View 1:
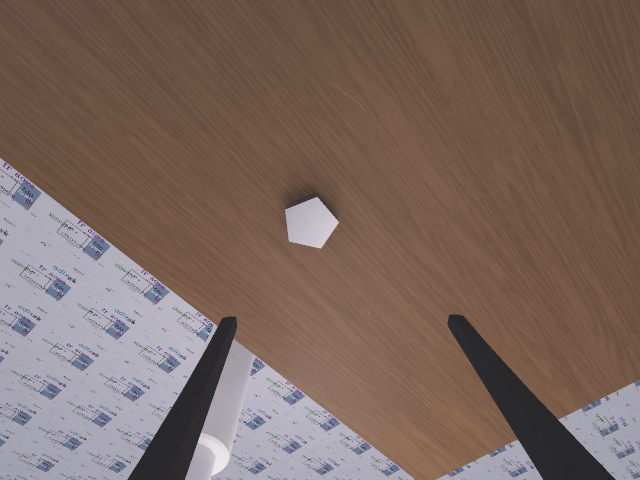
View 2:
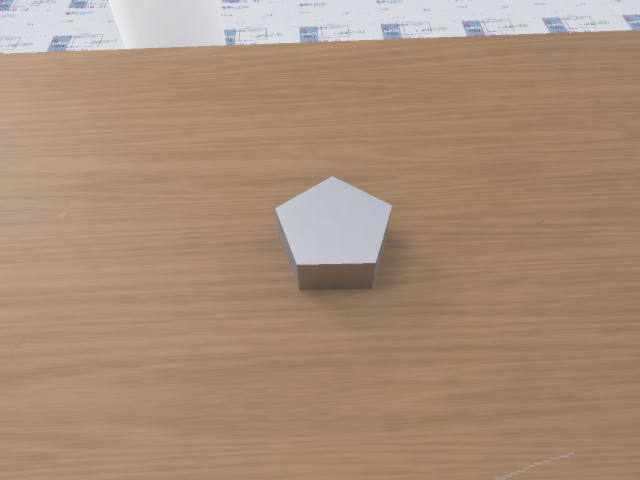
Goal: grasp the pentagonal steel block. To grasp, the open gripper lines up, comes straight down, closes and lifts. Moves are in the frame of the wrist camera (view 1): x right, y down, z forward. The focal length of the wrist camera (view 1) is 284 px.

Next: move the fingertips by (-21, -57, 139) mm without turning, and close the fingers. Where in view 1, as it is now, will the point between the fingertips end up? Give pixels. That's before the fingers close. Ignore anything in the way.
(306, 208)

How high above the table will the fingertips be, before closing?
6 mm

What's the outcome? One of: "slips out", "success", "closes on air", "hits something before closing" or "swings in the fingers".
success
